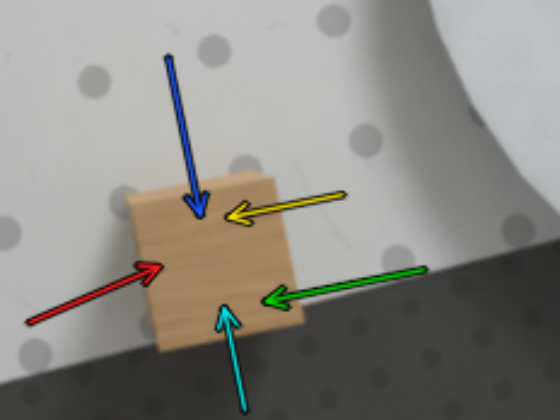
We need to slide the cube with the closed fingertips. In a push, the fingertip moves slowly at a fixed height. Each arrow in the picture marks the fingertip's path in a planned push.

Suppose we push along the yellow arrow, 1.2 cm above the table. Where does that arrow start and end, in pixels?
From [342, 194] to [229, 217]

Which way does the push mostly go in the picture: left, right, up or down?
left

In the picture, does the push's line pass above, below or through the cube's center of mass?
Above it

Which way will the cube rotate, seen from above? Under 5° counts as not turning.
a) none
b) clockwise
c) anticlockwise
c
